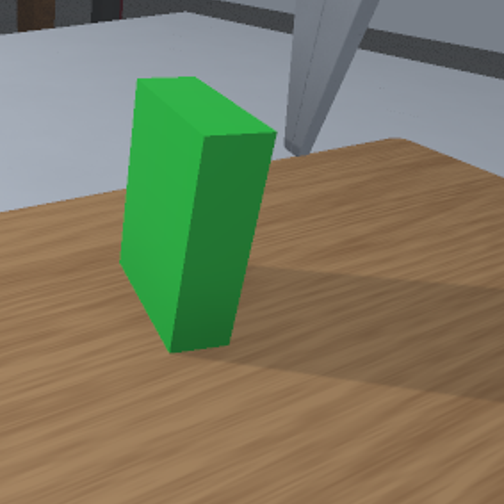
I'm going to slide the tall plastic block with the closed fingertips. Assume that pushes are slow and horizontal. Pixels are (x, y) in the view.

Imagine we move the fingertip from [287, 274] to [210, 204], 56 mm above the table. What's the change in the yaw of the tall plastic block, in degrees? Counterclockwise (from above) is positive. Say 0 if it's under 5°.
0
